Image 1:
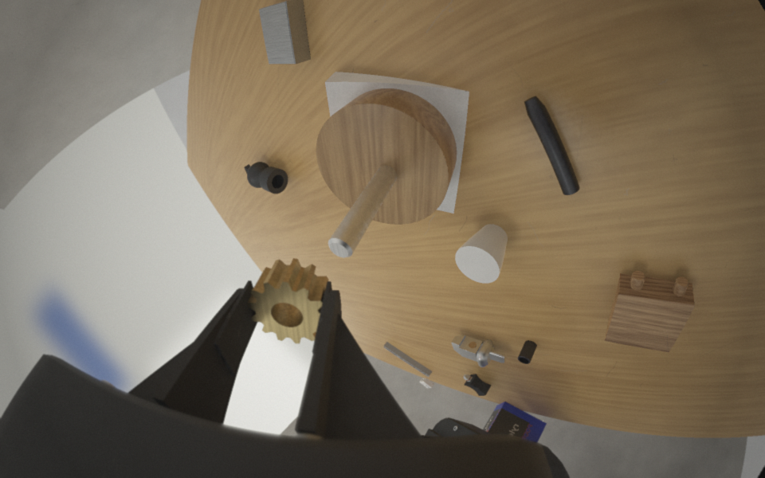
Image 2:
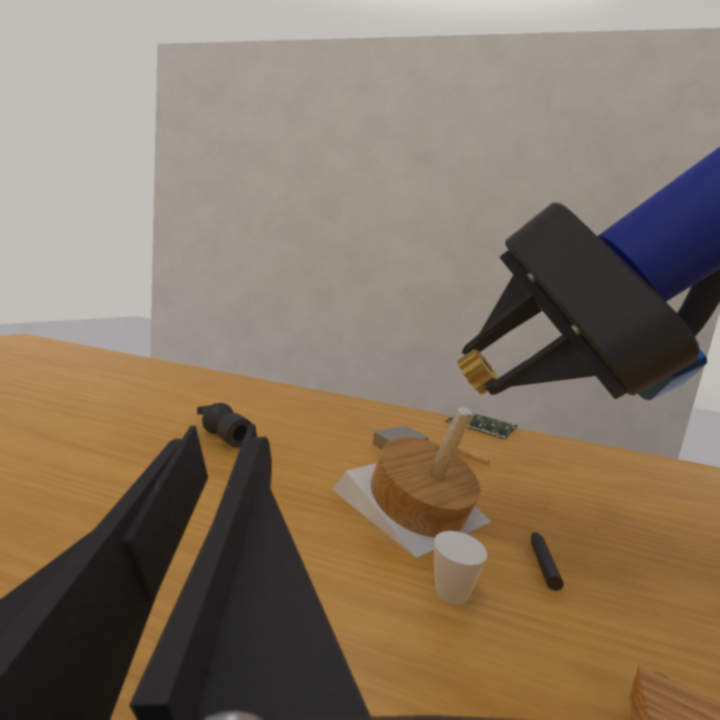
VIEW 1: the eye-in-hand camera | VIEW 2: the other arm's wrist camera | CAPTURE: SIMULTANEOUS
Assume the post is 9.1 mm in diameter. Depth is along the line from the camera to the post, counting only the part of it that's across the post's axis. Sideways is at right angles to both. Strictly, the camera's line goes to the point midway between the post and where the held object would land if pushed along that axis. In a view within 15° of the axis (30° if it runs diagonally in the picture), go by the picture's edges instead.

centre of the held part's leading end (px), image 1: (295, 290)
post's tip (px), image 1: (338, 250)
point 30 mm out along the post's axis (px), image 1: (291, 326)
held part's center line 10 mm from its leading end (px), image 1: (288, 312)
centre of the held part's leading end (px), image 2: (470, 377)
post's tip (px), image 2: (466, 410)
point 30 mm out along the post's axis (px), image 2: (488, 364)
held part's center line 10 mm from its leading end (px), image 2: (485, 366)
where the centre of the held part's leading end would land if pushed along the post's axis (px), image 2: (457, 404)
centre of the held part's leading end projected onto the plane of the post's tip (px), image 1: (323, 247)
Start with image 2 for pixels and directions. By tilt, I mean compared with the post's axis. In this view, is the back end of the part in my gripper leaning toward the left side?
No
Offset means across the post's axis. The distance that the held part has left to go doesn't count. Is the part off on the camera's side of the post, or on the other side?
the other side
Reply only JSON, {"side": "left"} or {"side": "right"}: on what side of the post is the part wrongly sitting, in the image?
{"side": "left"}
